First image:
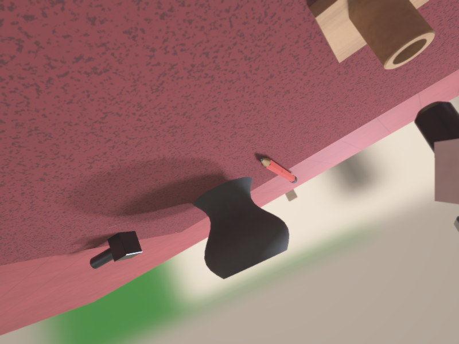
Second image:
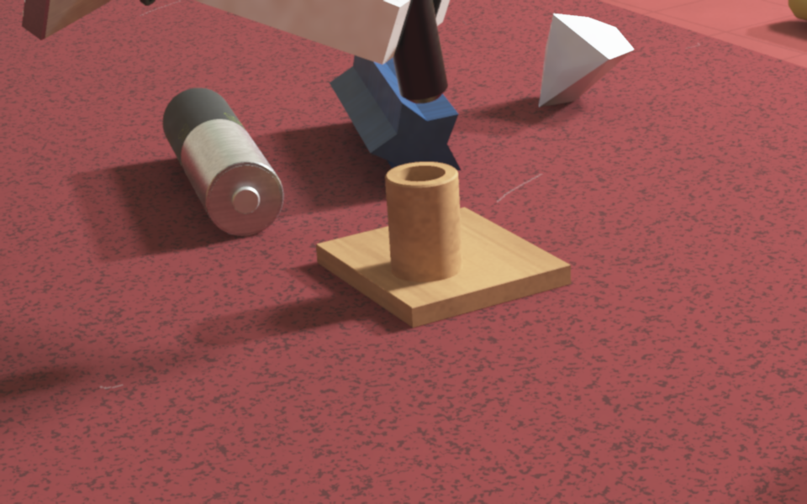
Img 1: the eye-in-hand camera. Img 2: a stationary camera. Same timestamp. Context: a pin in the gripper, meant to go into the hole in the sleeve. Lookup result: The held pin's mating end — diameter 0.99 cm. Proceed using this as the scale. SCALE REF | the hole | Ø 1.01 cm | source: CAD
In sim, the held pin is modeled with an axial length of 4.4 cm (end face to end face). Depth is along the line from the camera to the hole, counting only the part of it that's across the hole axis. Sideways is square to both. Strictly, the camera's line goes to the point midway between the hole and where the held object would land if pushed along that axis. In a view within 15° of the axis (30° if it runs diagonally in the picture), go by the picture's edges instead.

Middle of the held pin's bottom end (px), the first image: (429, 108)
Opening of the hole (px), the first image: (409, 52)
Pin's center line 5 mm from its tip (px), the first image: (438, 122)
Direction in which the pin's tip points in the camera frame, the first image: [-0.27, -0.87, 0.40]
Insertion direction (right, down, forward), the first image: [-0.40, -0.87, 0.29]
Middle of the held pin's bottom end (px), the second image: (425, 96)
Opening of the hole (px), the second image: (421, 173)
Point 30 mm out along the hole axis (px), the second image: (413, 33)
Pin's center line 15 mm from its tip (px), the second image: (412, 28)
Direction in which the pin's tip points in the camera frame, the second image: [0.18, 0.86, 0.48]
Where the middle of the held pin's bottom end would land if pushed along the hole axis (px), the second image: (429, 179)
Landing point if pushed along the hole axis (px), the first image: (394, 61)
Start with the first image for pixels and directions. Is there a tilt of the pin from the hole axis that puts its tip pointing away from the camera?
Yes
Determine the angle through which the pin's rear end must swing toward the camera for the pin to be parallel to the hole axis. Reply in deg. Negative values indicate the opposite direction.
-10
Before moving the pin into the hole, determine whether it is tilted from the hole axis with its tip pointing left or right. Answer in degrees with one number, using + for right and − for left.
1
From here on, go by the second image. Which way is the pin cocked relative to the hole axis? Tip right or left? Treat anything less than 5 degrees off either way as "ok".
Right
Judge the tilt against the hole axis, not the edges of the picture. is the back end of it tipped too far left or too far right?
left
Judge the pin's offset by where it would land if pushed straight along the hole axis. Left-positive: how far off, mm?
-2 mm
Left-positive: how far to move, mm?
2 mm
